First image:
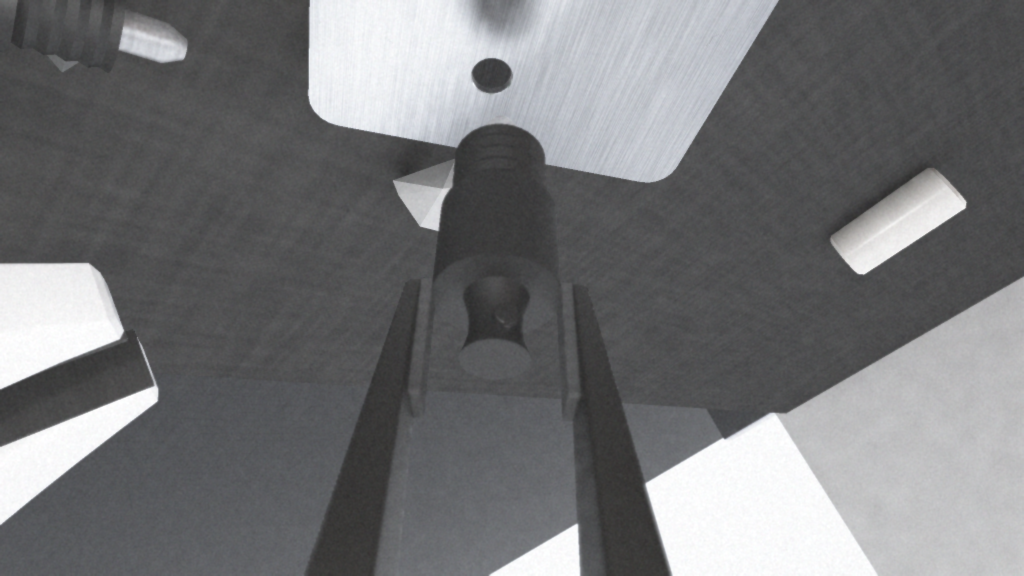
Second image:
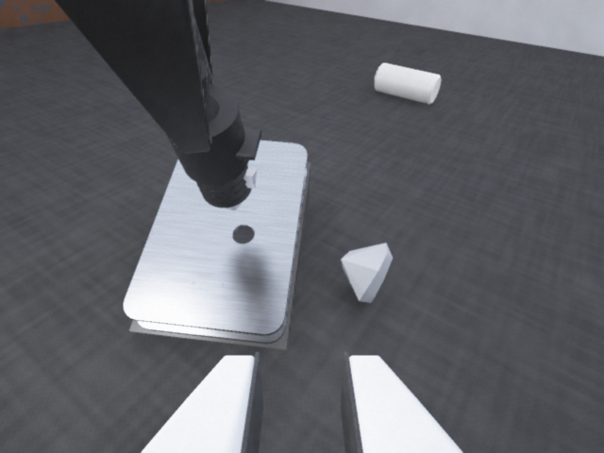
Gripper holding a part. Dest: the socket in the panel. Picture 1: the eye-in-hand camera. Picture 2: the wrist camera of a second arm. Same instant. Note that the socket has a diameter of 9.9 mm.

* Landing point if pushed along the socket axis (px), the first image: (499,72)
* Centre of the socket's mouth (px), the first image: (491,76)
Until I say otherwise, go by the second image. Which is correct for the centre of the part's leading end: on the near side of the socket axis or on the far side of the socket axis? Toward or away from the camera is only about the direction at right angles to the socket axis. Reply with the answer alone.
Far side
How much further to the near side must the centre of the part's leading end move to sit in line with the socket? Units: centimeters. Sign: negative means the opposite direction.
+0.21
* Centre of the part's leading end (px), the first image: (501,124)
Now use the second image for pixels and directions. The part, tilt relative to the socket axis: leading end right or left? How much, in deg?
Right, 3°
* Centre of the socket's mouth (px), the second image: (243,233)
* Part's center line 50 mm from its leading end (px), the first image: (496,295)
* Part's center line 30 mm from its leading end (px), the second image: (216,157)
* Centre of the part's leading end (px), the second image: (233,205)
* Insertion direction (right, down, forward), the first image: [-0.03, -0.79, 0.61]
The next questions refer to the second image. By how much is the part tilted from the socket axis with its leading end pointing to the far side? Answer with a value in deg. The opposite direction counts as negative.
+1
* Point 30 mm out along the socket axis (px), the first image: (493,157)
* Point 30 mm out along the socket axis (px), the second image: (233,194)
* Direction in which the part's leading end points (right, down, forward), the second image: [0.03, 0.48, 0.88]
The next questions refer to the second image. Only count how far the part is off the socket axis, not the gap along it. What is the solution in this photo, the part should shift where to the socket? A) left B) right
B
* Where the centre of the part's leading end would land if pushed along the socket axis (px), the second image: (240,230)
